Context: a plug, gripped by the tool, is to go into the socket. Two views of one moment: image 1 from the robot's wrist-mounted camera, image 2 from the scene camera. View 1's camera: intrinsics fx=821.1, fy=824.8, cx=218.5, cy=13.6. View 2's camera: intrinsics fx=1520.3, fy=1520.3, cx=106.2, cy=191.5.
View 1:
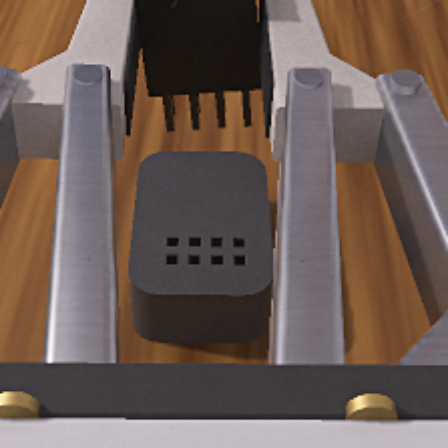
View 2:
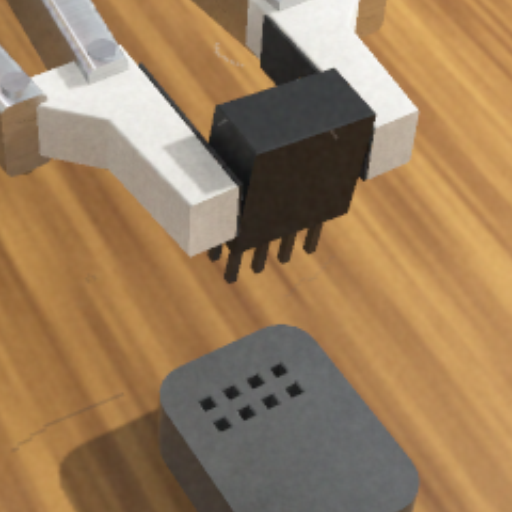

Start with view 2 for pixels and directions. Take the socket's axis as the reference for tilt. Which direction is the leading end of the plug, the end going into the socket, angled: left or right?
left

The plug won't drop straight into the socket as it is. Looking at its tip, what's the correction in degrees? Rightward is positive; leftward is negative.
+6°

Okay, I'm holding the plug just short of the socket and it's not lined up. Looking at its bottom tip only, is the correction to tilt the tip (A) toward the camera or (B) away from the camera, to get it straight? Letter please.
B

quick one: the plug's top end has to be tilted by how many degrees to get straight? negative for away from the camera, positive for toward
+2°

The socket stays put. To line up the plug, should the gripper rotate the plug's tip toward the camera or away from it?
Rotate the tip 2° away from the camera.
